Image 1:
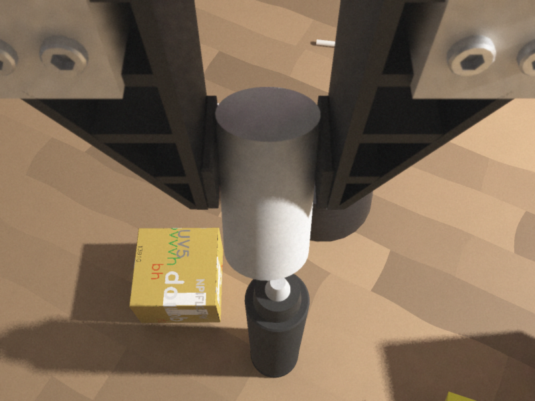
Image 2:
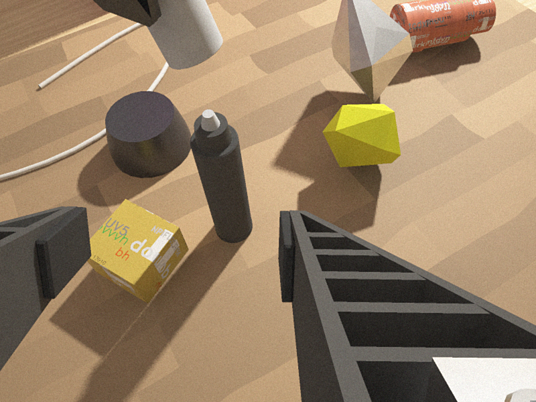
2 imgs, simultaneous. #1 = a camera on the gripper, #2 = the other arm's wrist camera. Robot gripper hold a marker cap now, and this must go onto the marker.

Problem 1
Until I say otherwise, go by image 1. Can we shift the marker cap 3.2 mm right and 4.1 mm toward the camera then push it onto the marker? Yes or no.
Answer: No. That move goes the wrong way. Tilt the marker cap's back end 21 deg toward the camera, pivoting on its bottom. Move the marker cap 3.2 mm right and 4.1 mm away from the camera. Then slide it straight on.
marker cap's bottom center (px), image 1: (266, 249)
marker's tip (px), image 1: (278, 282)
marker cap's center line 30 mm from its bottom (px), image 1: (267, 141)
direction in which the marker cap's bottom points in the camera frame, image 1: [-0.01, 0.76, 0.65]
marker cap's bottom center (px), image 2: (195, 52)
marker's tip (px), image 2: (208, 113)
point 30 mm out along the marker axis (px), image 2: (193, 50)
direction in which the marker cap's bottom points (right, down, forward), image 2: [0.35, 0.66, 0.67]
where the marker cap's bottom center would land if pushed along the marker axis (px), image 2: (211, 122)
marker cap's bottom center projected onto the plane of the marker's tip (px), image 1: (266, 295)

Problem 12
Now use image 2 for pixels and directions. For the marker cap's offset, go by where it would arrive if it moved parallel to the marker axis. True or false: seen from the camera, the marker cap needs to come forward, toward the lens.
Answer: False

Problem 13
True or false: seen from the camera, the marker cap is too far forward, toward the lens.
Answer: True
